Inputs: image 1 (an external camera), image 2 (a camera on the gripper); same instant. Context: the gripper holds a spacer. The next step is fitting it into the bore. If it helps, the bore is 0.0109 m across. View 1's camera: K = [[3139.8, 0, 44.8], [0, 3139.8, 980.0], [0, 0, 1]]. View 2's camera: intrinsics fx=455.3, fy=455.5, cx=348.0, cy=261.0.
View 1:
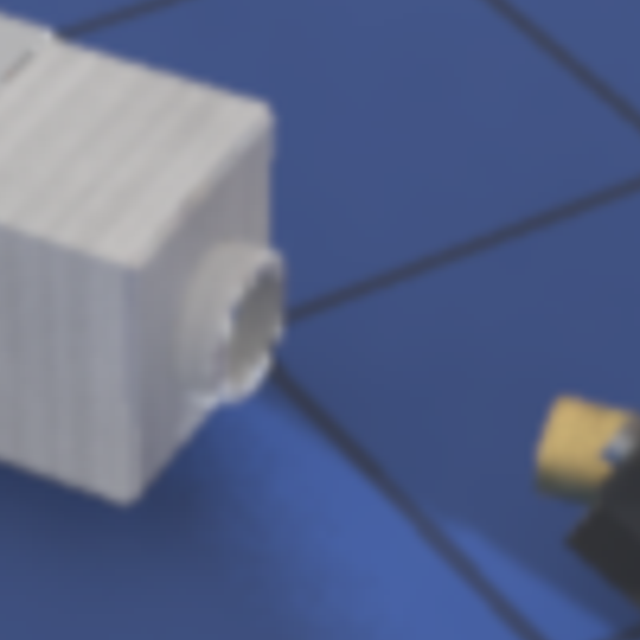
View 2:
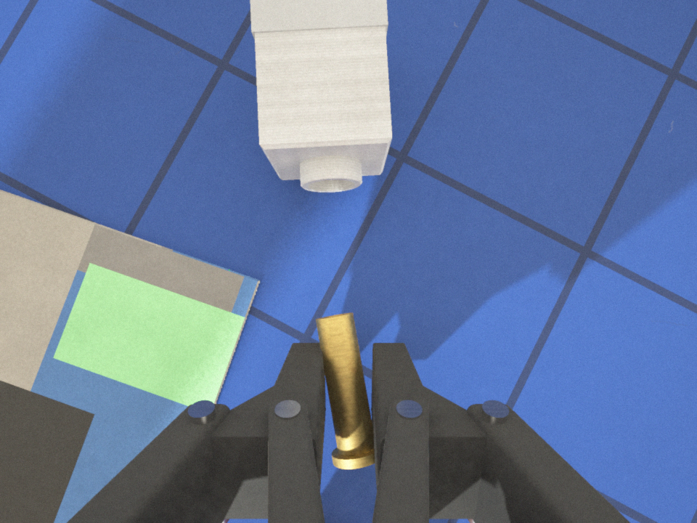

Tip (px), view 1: (550, 445)
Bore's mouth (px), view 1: (254, 330)
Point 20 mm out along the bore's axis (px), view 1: (453, 397)
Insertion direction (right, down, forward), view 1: [-0.87, -0.37, 0.34]
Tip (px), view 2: (334, 316)
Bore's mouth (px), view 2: (331, 185)
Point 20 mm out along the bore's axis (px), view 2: (336, 272)
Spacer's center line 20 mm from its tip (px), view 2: (349, 403)
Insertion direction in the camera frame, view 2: [-0.05, -1.00, 0.07]
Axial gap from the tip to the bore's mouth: 30 mm
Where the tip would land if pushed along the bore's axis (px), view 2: (327, 186)
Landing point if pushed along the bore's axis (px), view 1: (249, 344)
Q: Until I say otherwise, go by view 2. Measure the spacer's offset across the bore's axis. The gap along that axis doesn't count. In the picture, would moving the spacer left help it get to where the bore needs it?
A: No
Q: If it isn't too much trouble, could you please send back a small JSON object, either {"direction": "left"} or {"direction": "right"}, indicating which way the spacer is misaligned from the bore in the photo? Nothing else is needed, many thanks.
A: {"direction": "left"}
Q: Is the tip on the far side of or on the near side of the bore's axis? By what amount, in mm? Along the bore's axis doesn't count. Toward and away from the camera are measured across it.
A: Far side, 1 mm
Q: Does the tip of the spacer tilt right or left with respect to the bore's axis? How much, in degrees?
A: Left, 7°
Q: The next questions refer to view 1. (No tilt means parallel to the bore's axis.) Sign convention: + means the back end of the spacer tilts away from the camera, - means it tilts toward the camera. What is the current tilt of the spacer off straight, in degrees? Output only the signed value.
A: +5
